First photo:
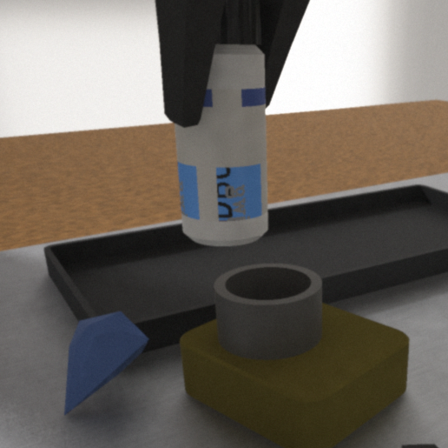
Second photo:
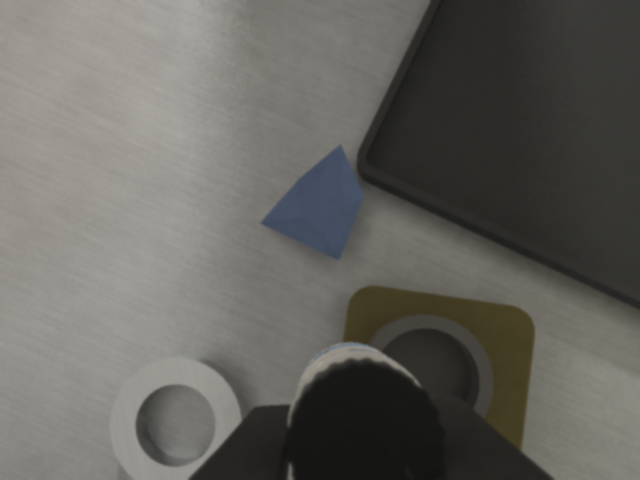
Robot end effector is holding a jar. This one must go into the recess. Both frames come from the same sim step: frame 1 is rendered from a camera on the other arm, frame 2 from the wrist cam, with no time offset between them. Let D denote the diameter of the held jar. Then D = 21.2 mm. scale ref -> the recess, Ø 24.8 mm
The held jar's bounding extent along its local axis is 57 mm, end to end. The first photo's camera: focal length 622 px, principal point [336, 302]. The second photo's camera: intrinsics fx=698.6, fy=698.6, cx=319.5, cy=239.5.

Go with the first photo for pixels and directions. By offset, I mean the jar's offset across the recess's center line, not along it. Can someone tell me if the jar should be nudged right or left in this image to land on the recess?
It should be nudged right.
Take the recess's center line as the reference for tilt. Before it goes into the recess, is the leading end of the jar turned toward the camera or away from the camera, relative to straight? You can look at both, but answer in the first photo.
toward
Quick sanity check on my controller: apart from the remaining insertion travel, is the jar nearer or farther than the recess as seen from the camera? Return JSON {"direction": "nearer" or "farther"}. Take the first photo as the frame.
{"direction": "nearer"}
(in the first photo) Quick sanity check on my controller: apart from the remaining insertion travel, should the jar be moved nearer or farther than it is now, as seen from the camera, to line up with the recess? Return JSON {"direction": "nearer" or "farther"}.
{"direction": "farther"}
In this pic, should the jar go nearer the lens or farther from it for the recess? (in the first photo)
Farther
